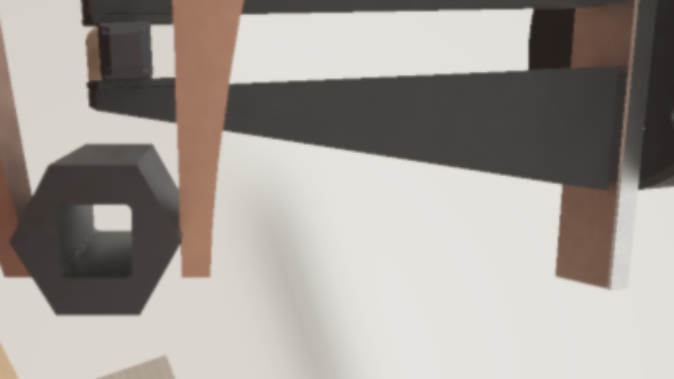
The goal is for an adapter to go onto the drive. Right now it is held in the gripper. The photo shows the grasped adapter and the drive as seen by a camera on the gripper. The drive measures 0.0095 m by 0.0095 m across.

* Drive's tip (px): (125, 50)
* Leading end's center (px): (120, 202)
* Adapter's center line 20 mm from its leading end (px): (111, 217)
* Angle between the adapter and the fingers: 49.9°
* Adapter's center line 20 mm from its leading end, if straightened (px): (123, 216)
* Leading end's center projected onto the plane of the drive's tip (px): (120, 198)
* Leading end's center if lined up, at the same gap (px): (126, 48)

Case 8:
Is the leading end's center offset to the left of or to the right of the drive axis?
Left

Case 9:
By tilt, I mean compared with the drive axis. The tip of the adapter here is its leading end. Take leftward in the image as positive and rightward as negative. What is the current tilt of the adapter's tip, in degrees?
-5.6°

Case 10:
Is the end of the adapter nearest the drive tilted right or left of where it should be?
right

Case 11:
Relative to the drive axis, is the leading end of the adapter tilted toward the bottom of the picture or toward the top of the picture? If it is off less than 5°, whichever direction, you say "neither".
neither

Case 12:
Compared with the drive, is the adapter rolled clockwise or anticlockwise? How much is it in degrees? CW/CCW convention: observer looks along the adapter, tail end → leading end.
2.4° clockwise

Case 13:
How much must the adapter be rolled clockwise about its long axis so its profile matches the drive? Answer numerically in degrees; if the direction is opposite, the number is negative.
-2.4

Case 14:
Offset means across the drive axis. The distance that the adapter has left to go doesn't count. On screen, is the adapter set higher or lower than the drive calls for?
lower
